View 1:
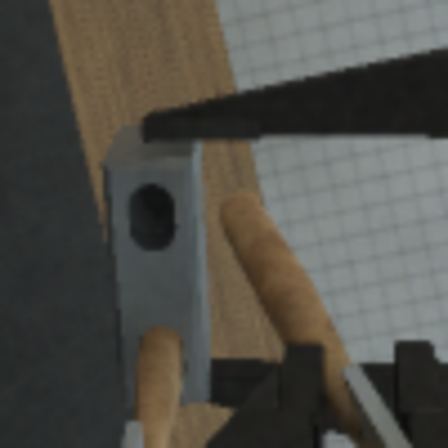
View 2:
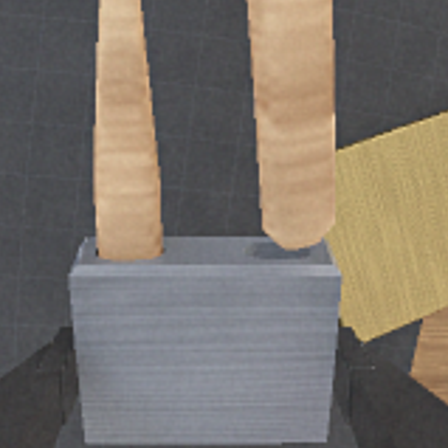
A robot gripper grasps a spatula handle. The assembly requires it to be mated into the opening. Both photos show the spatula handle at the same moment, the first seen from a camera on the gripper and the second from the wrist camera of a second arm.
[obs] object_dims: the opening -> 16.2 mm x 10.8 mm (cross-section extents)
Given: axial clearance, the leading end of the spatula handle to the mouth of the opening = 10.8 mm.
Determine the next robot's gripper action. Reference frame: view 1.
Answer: Tilt the spatula handle's rear end 11° left and 5° up in the image, pivoting on its leading end. Turn it 17° clockwise, as seen from its rear end. Shift the spatula handle 2.1 cm left and 0.2 cm down in the image. Then guide it straight in.
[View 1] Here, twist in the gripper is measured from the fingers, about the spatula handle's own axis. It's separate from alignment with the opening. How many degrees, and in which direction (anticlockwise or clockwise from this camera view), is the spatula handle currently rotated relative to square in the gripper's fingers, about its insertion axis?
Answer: 16°, anticlockwise
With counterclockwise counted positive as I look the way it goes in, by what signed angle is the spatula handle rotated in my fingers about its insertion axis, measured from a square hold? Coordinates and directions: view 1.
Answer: 16°
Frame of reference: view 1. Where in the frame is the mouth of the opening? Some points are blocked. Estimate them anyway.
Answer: [152, 218]
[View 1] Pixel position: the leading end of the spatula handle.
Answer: [240, 216]
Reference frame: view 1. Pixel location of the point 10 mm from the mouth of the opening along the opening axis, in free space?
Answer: [148, 229]
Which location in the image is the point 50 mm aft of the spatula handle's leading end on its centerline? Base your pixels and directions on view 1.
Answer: [291, 304]
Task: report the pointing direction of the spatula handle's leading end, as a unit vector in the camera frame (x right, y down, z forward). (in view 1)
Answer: [-0.27, -0.43, 0.86]
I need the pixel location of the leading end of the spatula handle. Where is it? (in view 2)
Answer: [299, 239]
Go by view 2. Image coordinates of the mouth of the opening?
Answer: [278, 250]
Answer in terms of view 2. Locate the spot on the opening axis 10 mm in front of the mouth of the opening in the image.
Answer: [279, 209]
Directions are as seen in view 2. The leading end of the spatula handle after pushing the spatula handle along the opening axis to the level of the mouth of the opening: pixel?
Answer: [296, 287]
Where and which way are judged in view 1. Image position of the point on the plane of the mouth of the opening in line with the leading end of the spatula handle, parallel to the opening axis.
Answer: [240, 205]
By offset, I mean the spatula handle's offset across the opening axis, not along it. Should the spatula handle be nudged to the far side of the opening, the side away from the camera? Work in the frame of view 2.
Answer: Yes
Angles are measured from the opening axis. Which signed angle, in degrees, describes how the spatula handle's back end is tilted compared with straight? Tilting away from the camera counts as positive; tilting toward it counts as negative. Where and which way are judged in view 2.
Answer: -11°
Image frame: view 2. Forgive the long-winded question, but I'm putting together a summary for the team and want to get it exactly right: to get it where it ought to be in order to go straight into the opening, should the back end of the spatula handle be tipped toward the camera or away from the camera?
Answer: Away
